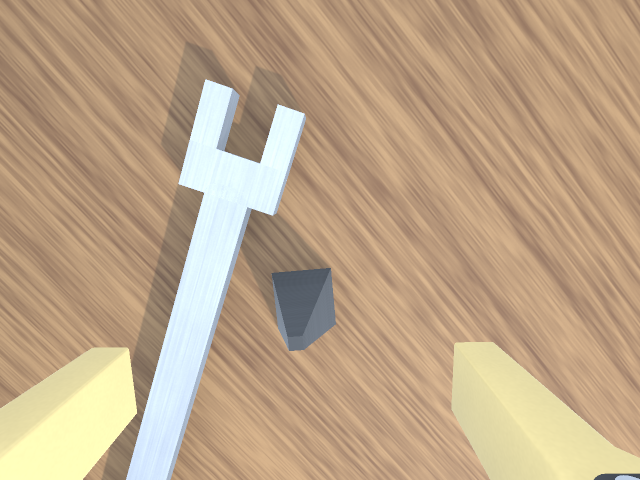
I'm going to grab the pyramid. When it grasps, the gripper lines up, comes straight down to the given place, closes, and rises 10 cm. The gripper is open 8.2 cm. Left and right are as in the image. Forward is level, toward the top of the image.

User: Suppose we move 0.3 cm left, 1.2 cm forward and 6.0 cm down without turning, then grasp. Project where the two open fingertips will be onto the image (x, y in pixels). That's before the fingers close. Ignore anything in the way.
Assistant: (202, 273) and (395, 269)

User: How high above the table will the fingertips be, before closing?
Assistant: 3.3 cm

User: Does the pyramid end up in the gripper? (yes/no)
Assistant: no

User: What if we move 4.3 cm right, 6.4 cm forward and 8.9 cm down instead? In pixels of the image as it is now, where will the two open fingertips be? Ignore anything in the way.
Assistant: (311, 153) and (483, 148)

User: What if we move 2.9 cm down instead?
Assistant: (180, 331) and (421, 327)

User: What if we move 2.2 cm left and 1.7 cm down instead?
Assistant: (92, 348) and (358, 344)

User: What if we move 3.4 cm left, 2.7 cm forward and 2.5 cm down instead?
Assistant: (63, 257) and (319, 252)

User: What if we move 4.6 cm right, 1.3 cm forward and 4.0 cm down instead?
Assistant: (316, 287) and (542, 283)

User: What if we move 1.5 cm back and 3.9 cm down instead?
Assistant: (194, 357) and (412, 354)

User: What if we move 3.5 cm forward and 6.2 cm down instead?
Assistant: (207, 218) and (403, 214)
